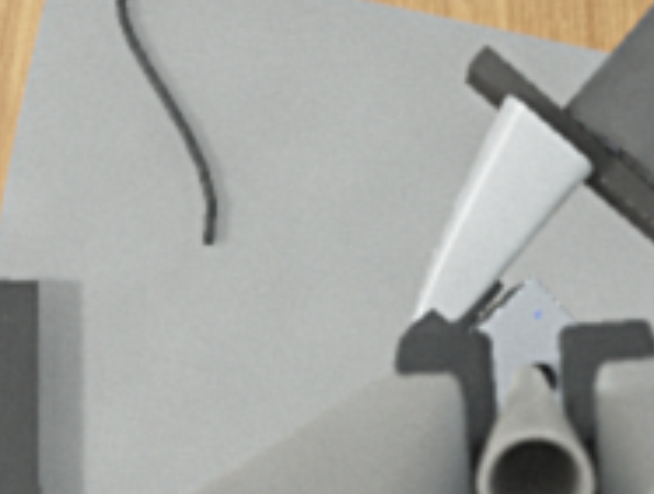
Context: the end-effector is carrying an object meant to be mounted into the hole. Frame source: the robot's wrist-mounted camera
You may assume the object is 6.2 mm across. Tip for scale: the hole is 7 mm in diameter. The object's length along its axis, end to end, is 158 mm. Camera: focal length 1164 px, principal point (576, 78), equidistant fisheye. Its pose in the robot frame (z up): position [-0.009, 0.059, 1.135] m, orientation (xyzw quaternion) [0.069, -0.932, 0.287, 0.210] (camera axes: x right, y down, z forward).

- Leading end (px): (528, 380)
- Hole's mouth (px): (539, 380)
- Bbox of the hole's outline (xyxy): [522, 362, 557, 398]
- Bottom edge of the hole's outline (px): (539, 398)
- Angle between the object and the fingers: 23°
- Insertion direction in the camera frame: [-0.22, 0.27, 0.94]
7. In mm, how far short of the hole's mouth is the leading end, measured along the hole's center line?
Hard to tell from nearly end-on: about 0 to 13 mm. A side view would settle it.
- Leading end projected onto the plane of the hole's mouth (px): (526, 380)
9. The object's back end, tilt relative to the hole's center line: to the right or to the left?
Left
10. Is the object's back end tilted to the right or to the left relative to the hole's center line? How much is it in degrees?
10° left
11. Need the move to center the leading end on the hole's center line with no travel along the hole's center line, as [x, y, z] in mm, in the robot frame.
[-2.4, -0.3, 0.6]
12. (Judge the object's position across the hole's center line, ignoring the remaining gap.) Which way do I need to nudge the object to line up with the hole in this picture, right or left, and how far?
Right, 3 mm
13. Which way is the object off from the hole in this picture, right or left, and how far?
Left, 3 mm
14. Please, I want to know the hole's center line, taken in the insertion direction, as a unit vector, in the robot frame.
[-0.20, -0.30, -0.93]
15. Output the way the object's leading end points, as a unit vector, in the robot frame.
[-0.36, -0.37, -0.86]
